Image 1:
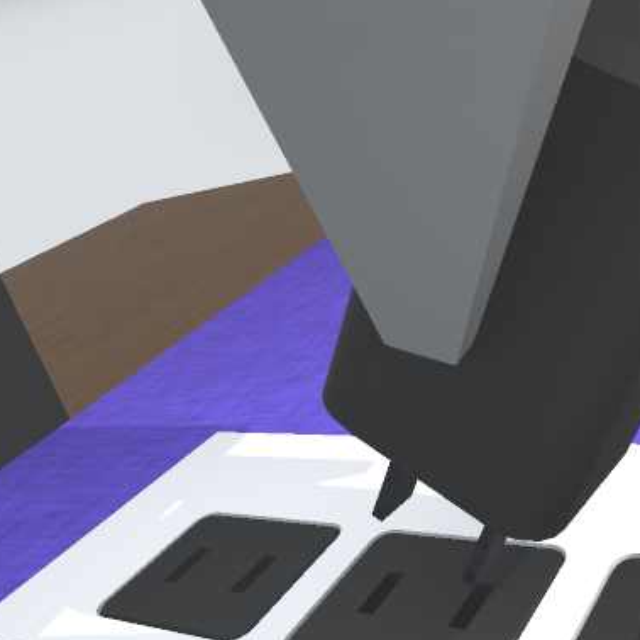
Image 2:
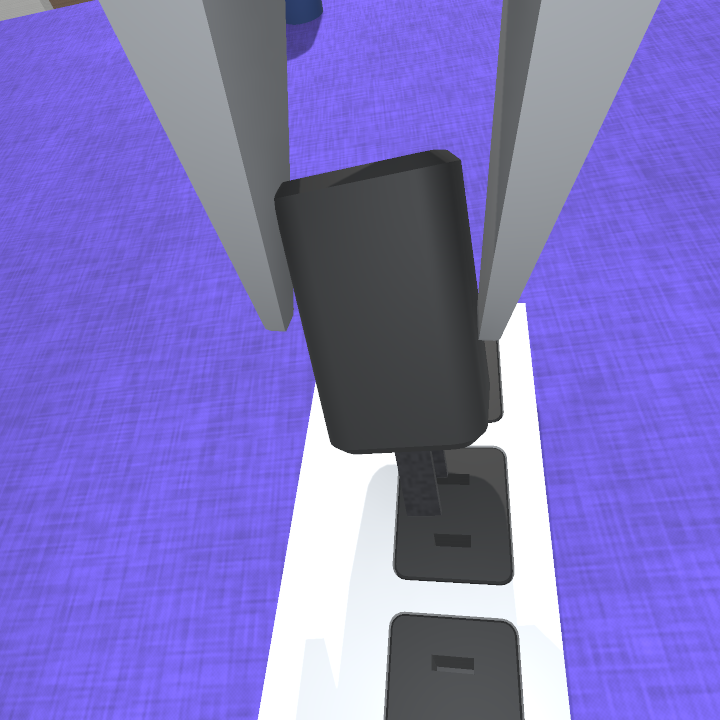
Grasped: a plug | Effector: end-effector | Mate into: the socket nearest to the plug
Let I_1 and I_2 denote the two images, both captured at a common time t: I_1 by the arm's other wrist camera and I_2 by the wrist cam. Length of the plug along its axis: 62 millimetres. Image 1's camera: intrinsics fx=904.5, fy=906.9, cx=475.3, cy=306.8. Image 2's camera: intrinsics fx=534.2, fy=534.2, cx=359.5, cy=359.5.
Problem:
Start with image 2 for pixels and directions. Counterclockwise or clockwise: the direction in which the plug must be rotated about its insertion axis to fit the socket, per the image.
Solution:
counterclockwise
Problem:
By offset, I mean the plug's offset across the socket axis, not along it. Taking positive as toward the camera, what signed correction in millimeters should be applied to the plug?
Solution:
+1 mm
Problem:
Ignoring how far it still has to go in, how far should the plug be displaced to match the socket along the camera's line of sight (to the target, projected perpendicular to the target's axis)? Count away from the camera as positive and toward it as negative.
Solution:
-1 mm
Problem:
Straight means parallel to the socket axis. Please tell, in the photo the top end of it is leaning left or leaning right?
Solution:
left
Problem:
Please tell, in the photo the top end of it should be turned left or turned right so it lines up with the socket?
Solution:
right
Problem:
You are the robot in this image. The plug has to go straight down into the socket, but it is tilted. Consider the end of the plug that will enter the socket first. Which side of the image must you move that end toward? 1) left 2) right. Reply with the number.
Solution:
1
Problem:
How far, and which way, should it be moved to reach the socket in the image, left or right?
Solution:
4 mm right
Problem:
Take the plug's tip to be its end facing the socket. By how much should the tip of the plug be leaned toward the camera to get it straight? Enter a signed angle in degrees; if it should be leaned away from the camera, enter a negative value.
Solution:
-35°
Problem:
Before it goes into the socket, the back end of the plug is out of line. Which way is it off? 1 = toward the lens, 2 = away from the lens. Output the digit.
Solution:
2
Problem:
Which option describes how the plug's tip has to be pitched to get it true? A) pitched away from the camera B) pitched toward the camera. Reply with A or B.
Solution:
A
